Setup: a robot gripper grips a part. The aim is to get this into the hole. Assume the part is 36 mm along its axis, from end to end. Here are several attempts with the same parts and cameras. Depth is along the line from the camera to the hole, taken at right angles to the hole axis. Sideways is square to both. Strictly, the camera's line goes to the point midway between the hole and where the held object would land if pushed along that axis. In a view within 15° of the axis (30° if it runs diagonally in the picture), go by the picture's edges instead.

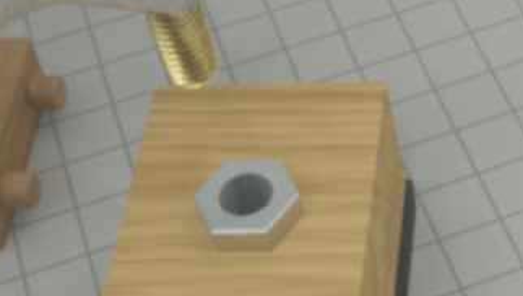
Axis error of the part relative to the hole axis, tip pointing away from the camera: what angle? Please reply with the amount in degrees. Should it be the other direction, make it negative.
0
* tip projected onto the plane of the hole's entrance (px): (224, 165)

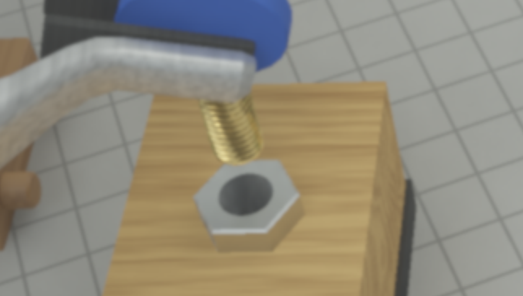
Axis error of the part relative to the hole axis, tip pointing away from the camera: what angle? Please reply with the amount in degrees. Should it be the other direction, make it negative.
2
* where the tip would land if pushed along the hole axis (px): (250, 186)

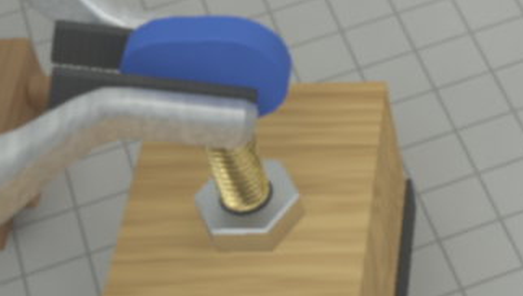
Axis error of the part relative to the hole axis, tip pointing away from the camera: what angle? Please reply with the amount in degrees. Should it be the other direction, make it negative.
0
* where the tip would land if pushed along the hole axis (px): (245, 194)

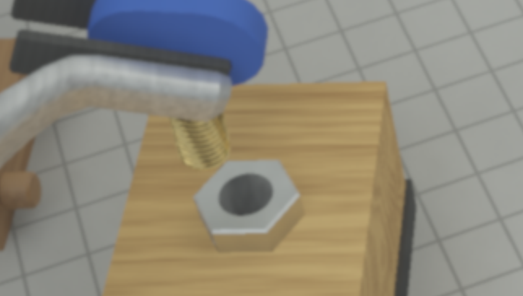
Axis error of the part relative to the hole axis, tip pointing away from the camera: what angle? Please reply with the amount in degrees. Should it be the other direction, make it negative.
8
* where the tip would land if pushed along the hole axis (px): (220, 198)

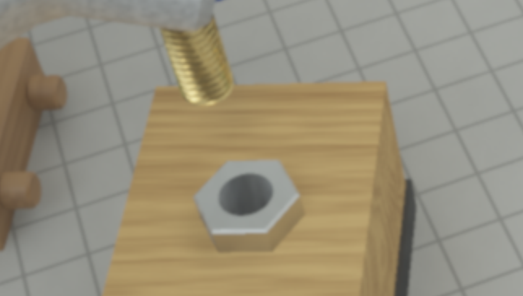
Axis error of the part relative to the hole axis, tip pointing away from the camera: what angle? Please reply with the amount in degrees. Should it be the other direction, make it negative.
0
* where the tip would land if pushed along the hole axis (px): (240, 189)

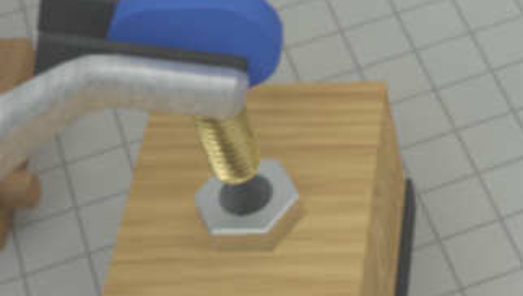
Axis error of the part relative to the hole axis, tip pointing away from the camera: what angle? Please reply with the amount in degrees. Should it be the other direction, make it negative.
0
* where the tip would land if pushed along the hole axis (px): (245, 194)

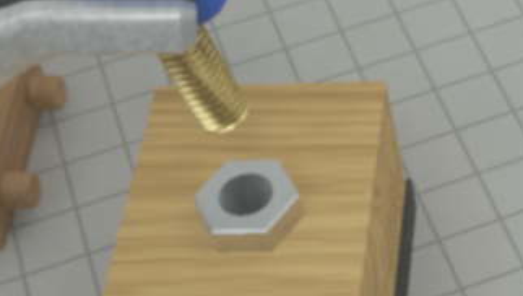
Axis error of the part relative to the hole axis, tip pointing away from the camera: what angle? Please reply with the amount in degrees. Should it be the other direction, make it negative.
-7
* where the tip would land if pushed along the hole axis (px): (251, 202)

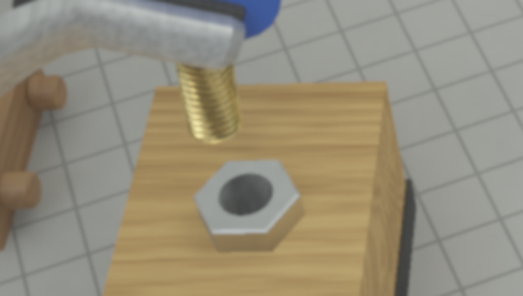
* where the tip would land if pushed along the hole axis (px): (246, 221)
